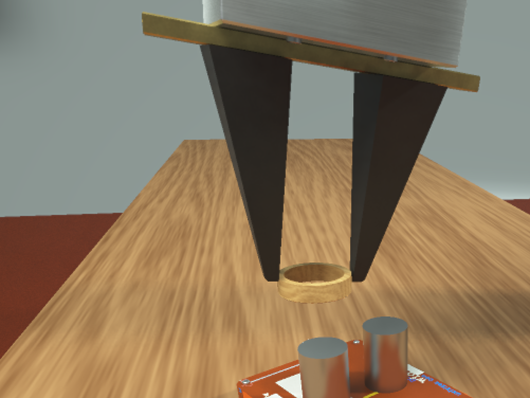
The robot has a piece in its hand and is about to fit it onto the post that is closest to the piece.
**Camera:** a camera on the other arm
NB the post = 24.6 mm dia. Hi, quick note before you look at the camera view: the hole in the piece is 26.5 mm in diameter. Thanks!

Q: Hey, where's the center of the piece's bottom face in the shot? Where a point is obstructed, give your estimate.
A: [315, 290]
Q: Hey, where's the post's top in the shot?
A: [322, 347]
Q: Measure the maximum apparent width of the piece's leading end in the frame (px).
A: 74 px
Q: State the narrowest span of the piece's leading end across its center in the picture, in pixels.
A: 25 px
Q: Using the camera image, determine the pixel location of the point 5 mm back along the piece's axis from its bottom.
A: [314, 279]
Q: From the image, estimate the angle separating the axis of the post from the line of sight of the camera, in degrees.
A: 64°
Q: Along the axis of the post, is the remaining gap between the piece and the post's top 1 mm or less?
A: no
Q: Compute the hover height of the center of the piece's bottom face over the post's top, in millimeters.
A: 33 mm
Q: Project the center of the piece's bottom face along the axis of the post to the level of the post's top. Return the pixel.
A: [320, 356]
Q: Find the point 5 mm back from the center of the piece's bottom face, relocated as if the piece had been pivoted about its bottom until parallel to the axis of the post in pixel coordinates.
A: [314, 280]
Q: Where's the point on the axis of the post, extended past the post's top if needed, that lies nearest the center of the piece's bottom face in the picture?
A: [317, 283]
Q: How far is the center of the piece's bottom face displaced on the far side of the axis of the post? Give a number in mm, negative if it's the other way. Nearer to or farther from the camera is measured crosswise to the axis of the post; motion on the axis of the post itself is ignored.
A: -10
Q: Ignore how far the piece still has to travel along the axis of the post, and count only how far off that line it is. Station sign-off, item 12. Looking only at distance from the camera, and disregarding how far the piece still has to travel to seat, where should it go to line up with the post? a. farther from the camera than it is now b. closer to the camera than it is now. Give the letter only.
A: a
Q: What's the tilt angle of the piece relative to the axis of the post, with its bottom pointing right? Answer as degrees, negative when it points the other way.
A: -1
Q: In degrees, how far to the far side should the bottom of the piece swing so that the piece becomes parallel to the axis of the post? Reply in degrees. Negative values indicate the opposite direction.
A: 1
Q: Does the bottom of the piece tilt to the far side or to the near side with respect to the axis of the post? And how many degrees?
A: near side, 1°
